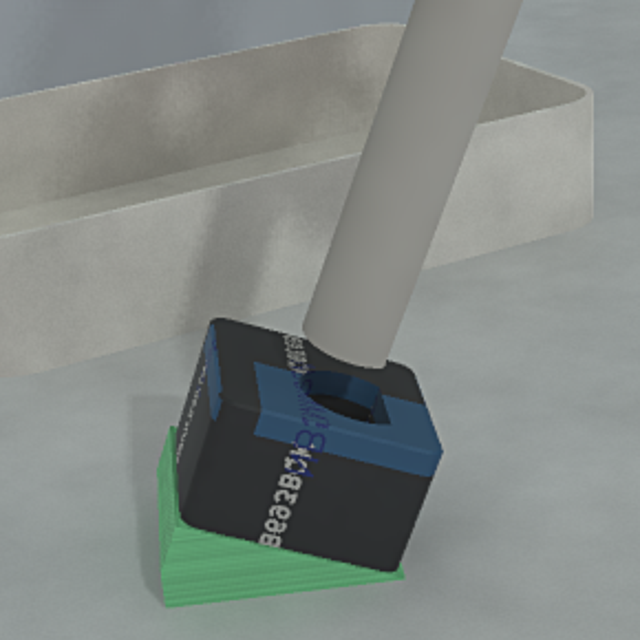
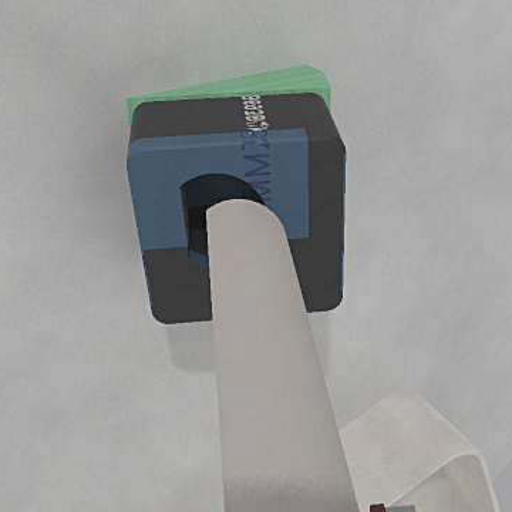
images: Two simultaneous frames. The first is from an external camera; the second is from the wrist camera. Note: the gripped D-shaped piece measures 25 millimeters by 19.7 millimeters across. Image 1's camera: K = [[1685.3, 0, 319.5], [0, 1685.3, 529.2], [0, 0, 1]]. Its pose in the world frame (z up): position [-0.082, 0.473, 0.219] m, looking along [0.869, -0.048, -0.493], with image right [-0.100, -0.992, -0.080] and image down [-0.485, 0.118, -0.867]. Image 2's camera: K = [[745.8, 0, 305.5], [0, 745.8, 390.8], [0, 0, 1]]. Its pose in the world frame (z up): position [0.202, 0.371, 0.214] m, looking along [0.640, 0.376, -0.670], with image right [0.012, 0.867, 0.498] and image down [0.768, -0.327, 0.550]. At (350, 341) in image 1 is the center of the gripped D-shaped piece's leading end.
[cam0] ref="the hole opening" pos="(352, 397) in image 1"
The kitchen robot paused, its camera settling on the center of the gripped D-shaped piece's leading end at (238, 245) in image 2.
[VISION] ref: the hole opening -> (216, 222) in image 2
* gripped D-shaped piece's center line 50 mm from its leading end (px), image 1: (419, 152)
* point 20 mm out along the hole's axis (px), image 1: (378, 324)
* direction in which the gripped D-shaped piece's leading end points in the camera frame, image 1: [-0.31, 0.81, 0.49]
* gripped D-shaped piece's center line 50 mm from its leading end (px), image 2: (253, 349)
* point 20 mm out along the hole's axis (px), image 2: (219, 259)
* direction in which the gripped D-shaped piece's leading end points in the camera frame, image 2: [-0.13, -0.58, 0.80]
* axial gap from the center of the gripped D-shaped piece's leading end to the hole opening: 14 mm
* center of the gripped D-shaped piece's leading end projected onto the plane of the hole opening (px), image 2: (235, 220)
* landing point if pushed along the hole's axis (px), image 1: (333, 392)
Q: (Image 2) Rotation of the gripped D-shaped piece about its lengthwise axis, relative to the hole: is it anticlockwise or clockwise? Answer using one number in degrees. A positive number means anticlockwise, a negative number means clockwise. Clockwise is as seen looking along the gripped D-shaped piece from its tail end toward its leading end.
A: 2
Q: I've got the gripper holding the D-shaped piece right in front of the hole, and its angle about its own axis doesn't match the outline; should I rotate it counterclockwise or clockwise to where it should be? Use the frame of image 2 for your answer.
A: Rotate it 2° clockwise.
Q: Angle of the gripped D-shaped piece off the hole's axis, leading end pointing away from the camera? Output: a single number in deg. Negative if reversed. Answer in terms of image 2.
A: 4
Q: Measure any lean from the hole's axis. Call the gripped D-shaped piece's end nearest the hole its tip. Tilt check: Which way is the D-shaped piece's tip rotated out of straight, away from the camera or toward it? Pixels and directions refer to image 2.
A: The tip is rotated 4° away from the camera.
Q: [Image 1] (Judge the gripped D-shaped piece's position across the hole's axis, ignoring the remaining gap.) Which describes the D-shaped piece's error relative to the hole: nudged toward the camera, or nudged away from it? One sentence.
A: It's nudged toward the camera.
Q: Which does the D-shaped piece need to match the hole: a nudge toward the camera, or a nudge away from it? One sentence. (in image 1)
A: It needs a nudge away from the camera.
